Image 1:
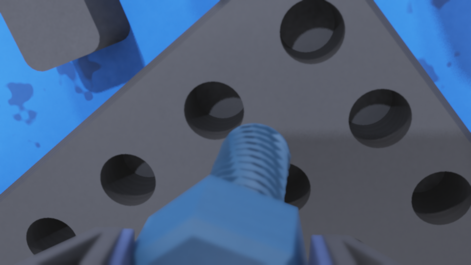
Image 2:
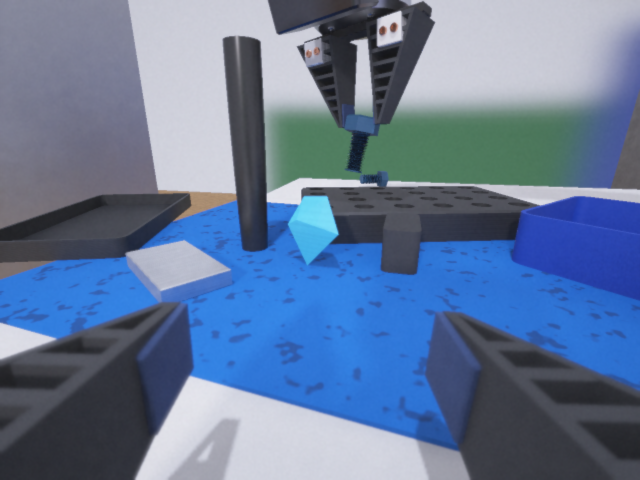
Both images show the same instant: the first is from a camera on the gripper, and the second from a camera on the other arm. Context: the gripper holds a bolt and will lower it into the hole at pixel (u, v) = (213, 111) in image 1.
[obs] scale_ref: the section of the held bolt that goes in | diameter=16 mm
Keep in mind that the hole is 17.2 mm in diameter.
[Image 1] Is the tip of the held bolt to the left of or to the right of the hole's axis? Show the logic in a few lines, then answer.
Tip at (256, 152), hole at (213, 111)
Gap along the axis ≈ 28.1 mm
Pushed straight in, it lands at (259, 118)
Its miss has a component of 46.0 px right
Scale that way ≈ 3.52 px/mm
Offset = 46.0 / 3.52 = 13.1 mm
Answer: Right
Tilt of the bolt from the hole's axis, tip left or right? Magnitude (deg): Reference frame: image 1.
Right, 3 degrees
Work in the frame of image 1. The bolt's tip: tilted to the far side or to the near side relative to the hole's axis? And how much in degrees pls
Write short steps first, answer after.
If it were straight, the bolt would be seen about 21° from end-on
It's seen about 31° from end-on
Its tail end leans 31 - 21 = 10° to the far side, so its tip points to the near side
Answer: Near side, 10 degrees
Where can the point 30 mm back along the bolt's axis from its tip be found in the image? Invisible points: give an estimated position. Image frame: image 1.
(231, 240)
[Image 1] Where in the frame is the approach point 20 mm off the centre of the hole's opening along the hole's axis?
(203, 133)
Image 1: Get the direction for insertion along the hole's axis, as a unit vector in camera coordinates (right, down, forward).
[0.08, -0.31, 0.95]
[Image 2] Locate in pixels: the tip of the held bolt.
(353, 171)
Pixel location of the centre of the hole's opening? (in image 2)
(364, 206)
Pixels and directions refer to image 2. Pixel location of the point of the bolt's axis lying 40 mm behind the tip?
(363, 122)
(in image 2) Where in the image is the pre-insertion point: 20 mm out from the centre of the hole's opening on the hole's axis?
(365, 182)
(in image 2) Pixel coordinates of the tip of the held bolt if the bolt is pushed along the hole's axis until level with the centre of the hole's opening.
(351, 204)
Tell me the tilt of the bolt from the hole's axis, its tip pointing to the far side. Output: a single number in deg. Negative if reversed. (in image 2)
-5
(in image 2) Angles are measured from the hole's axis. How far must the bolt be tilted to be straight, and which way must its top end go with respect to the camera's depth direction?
5 degrees, top end toward the camera
